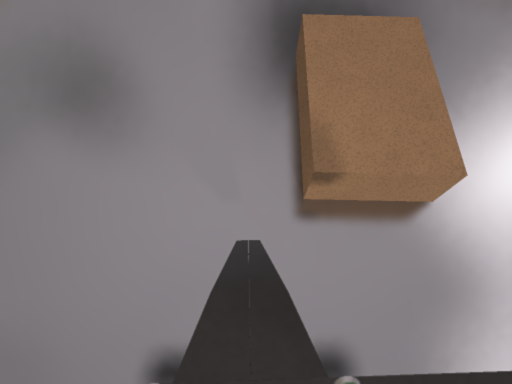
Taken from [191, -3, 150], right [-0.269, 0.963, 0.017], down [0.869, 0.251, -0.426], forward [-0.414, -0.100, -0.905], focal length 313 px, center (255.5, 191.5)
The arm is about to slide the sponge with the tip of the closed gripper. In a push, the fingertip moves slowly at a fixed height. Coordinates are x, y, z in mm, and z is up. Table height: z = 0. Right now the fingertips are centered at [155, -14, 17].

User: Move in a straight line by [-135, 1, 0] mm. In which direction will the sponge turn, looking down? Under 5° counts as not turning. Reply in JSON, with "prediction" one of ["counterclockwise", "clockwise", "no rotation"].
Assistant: {"prediction": "clockwise"}
